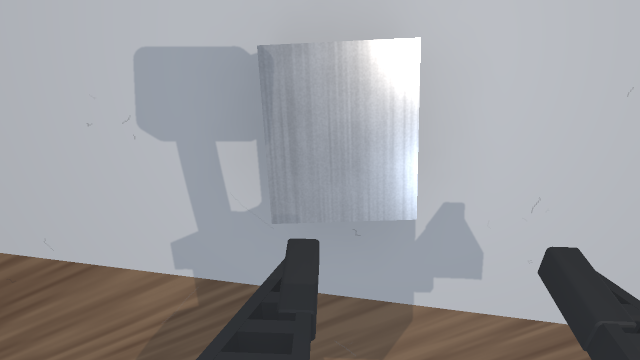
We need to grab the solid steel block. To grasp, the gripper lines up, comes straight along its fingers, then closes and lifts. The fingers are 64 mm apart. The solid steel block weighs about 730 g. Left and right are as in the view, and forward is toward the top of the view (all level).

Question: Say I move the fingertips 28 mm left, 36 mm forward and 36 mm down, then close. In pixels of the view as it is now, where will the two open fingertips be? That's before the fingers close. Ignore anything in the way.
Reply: (242, 112) and (424, 116)

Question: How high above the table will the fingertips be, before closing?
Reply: 20 mm

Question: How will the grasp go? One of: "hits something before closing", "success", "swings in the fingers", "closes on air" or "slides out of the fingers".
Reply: success
